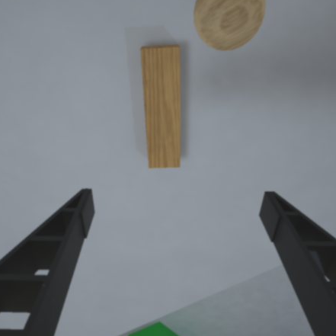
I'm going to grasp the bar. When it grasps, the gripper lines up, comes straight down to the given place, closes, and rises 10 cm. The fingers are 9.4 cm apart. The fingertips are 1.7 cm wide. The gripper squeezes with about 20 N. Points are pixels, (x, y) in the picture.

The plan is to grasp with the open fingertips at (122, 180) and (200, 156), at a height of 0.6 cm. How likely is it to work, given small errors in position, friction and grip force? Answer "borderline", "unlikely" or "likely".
unlikely
